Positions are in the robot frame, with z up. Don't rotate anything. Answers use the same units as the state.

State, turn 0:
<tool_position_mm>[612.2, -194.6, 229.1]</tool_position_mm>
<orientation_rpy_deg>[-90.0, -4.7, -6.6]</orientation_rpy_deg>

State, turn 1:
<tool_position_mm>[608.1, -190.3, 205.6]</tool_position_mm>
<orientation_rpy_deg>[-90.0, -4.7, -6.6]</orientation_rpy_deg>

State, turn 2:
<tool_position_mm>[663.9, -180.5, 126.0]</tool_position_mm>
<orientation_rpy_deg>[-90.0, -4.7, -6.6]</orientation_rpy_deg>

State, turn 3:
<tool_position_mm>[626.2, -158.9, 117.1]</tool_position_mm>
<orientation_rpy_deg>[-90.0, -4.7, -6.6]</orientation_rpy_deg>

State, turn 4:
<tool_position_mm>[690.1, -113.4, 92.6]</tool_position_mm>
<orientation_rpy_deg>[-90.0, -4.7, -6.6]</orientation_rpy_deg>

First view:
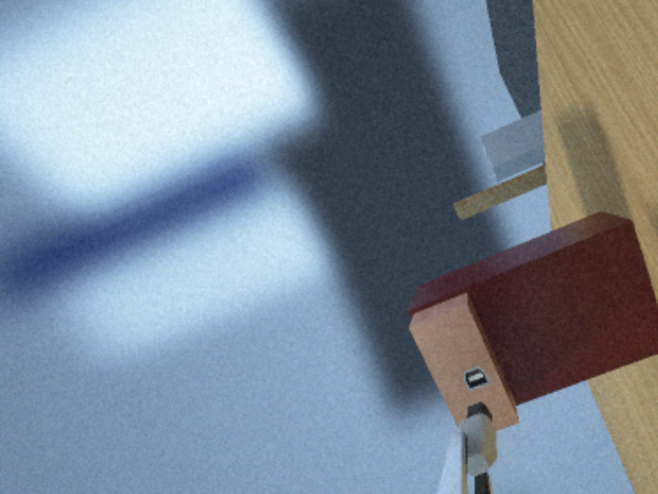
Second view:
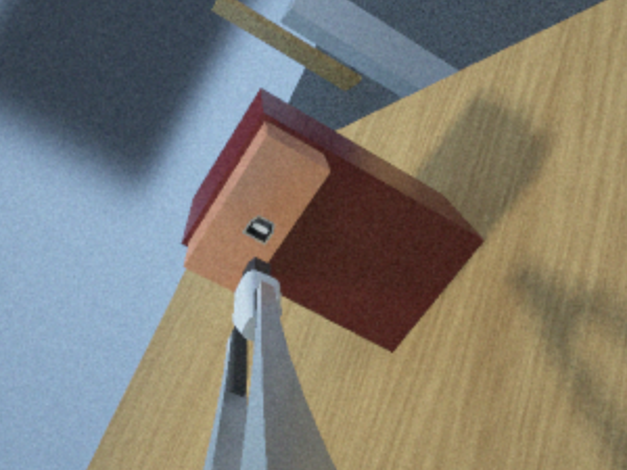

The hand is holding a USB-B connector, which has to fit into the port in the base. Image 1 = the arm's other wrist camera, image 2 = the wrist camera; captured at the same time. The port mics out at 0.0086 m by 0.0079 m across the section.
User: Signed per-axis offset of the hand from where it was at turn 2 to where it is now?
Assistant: [26.2, 67.1, -33.4]
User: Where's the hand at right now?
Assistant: [690.1, -113.4, 92.6]
